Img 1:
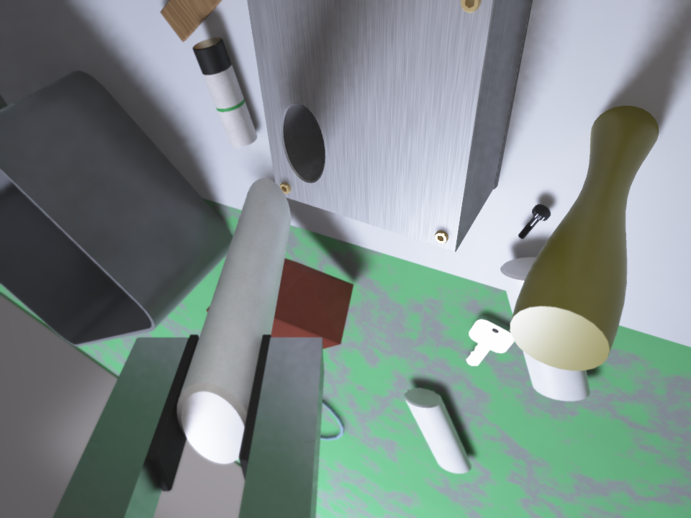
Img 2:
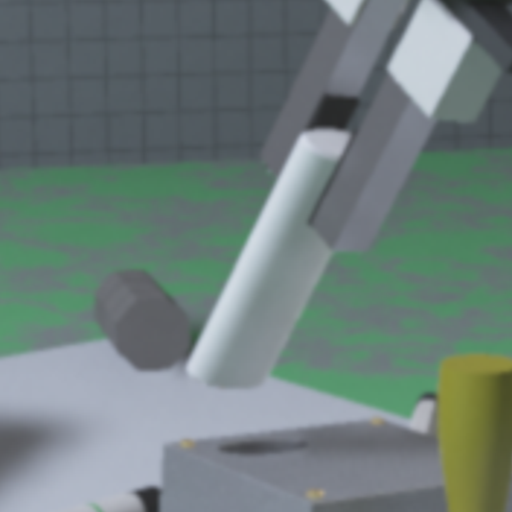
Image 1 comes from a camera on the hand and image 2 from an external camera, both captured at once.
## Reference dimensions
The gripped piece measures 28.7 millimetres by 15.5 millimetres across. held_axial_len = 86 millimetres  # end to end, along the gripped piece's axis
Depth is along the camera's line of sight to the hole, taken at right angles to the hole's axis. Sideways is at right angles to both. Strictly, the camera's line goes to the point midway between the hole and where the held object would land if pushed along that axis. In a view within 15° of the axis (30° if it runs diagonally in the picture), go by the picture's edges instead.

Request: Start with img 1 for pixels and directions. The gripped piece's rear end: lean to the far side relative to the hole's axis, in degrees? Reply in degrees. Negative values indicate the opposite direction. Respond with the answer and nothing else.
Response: -24.7

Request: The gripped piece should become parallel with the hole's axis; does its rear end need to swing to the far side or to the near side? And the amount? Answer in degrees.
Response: 24.7 deg to the far side

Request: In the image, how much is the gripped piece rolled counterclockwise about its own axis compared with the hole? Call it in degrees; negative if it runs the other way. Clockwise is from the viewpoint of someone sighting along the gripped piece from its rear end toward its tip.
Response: 0.0

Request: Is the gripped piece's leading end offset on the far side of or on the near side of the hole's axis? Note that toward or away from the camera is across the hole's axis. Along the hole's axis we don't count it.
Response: far side

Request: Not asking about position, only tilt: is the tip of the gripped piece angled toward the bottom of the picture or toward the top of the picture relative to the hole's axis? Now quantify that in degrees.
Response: 16.7 deg up

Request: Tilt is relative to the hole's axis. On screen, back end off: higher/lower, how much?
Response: Lower, 16.7°
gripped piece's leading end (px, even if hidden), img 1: (268, 212)
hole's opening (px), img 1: (303, 145)
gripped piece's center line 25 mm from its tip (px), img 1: (258, 256)
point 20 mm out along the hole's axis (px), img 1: (270, 172)
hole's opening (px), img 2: (263, 446)
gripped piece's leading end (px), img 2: (225, 375)
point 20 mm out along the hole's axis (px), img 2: (266, 382)
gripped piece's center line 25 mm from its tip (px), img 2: (258, 311)
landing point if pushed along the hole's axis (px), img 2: (222, 450)
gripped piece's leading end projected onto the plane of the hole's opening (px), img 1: (305, 179)

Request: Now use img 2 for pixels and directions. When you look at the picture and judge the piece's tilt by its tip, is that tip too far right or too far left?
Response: The tip is too far left.

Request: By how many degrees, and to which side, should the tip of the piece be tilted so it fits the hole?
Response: 20.7° to the right

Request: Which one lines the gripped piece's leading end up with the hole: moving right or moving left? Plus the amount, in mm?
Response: 12.6 mm right

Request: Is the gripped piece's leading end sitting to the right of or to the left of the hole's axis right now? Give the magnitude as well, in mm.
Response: 12.6 mm left
